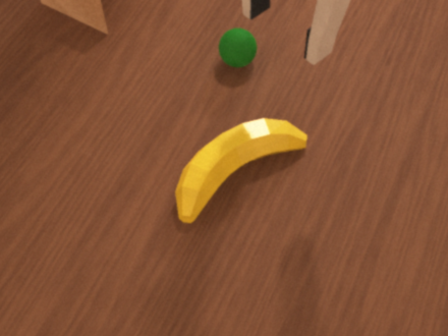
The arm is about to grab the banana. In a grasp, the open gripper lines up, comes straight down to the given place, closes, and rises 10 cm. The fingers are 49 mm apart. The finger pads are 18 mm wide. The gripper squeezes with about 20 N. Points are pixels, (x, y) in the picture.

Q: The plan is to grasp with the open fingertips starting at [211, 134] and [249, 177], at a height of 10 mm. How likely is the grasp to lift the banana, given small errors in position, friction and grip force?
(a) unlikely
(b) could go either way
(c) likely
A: c
